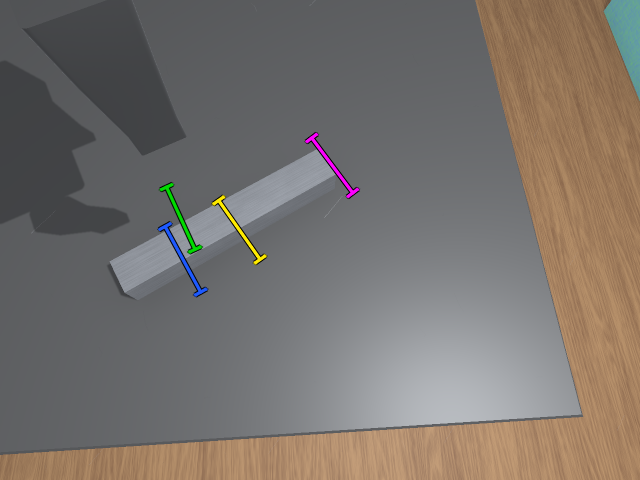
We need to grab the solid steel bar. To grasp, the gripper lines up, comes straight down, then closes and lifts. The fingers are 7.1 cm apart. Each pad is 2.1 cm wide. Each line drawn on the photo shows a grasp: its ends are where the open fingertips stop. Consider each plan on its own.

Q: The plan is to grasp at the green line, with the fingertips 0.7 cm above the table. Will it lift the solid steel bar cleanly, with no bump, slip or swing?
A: No

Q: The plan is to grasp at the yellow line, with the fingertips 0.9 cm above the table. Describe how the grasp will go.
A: It's held firmly, and lifts cleanly.
